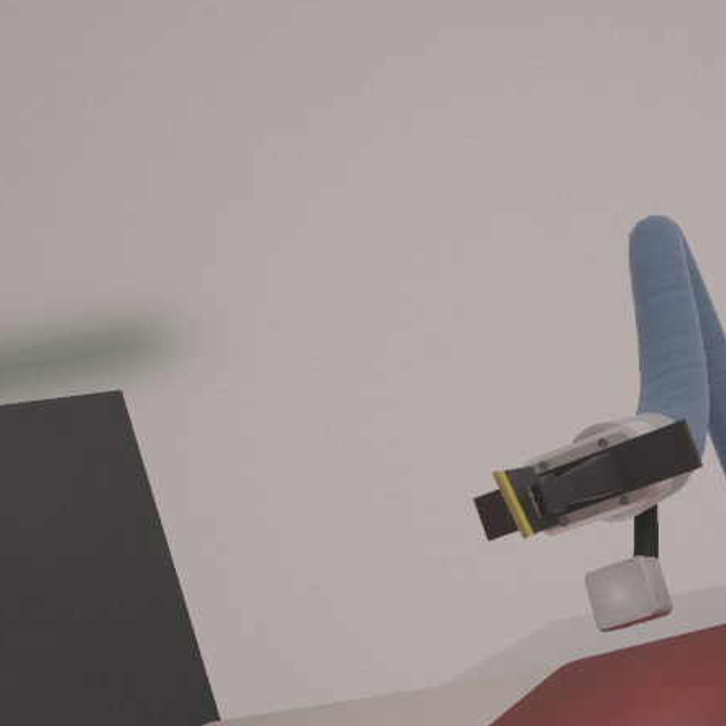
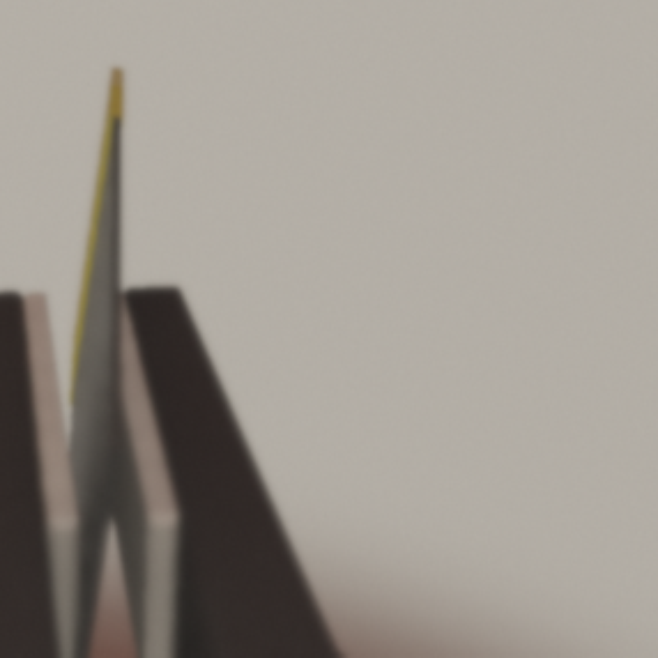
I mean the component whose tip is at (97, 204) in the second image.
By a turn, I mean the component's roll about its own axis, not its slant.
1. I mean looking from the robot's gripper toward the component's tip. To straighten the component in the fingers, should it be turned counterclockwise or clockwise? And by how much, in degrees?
7.2° counterclockwise

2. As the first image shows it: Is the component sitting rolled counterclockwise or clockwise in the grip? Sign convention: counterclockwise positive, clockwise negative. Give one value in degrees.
7.2

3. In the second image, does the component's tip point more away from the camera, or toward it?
Away
